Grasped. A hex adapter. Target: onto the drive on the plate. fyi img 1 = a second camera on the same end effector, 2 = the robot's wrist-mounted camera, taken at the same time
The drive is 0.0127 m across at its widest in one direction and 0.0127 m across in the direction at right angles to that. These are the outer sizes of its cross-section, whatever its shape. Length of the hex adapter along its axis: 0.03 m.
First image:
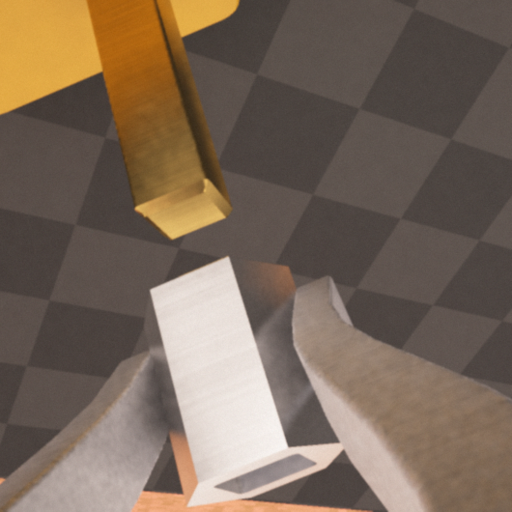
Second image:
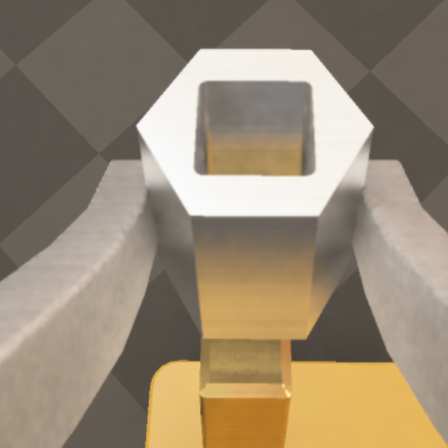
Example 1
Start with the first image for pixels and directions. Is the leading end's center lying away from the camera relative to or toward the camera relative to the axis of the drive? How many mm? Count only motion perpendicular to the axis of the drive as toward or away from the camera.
Away, 7.5 mm
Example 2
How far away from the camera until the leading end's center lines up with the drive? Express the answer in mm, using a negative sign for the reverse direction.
-7.5
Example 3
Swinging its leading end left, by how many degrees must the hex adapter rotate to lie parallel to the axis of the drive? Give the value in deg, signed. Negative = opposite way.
-1.0
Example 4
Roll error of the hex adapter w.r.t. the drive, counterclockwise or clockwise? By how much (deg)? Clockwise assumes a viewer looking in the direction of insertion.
Clockwise, 0.3 degrees
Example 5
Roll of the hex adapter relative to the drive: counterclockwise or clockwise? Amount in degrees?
Clockwise, 0.3 degrees
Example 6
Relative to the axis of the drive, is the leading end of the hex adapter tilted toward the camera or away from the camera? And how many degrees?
Away, 1.1 degrees
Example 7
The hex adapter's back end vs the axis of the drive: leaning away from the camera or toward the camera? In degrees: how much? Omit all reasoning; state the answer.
Toward, 1.1 degrees
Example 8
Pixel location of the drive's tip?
[187, 216]
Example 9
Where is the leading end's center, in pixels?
[215, 295]
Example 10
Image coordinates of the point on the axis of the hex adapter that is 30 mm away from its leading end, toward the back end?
[267, 473]
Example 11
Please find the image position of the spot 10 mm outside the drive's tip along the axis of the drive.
[201, 270]
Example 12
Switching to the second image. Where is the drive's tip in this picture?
[245, 348]
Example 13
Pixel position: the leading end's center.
[255, 260]
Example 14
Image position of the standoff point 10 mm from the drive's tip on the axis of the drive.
[247, 316]
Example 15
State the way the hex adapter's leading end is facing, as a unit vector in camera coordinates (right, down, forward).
[0.00, 0.65, 0.76]
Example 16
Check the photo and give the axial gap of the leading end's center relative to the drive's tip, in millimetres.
11.4 mm
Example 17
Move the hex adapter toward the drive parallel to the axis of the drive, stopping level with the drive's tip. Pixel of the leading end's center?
[253, 299]
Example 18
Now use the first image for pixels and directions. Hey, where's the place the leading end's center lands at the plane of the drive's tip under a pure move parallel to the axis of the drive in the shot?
[199, 236]
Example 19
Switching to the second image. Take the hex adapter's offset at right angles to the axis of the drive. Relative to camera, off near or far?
Far
